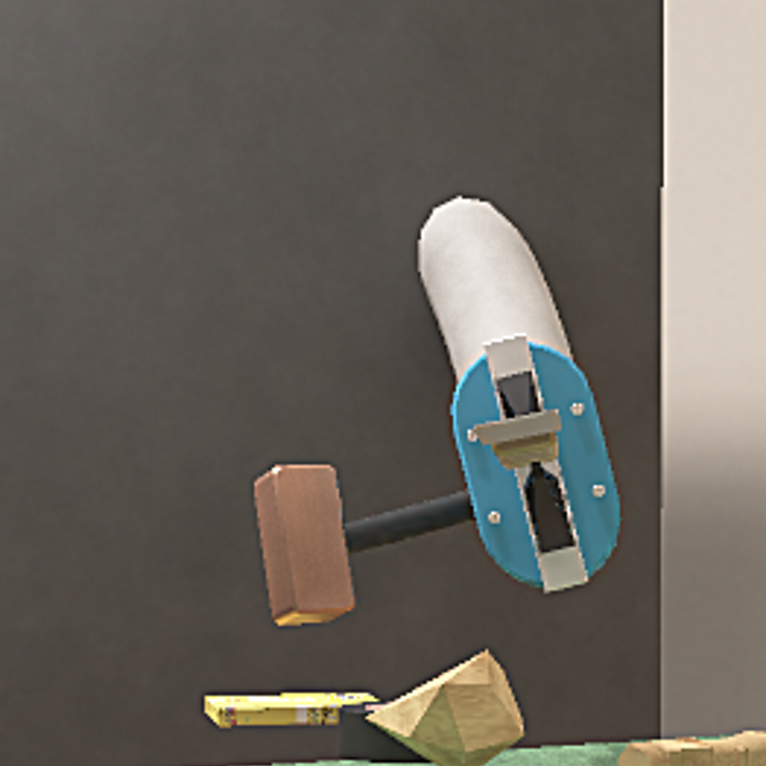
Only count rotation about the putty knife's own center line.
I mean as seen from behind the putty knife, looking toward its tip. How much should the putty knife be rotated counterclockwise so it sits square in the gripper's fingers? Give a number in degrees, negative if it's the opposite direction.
-3
